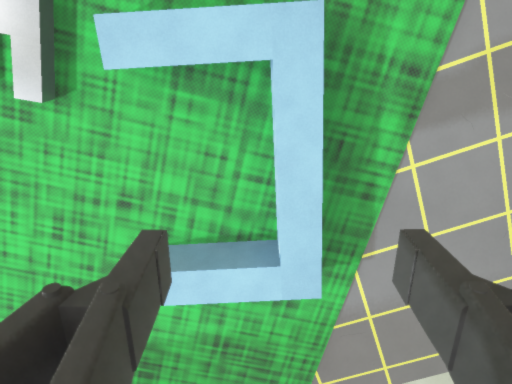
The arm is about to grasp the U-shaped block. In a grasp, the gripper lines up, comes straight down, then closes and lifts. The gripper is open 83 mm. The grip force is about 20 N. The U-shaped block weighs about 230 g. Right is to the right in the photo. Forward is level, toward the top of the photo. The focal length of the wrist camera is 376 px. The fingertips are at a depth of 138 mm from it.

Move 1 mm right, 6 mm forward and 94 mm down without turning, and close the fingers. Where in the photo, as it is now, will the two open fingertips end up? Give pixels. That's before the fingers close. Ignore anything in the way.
(203, 163) and (343, 163)

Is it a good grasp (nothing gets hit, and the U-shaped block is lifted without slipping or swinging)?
Yes
